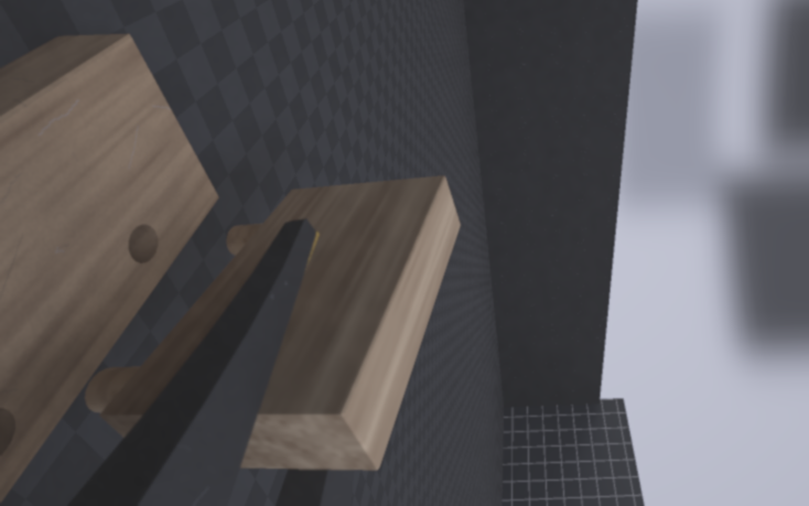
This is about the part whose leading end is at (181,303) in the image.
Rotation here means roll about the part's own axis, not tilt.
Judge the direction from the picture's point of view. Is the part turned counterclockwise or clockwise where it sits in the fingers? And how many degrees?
10.6° clockwise
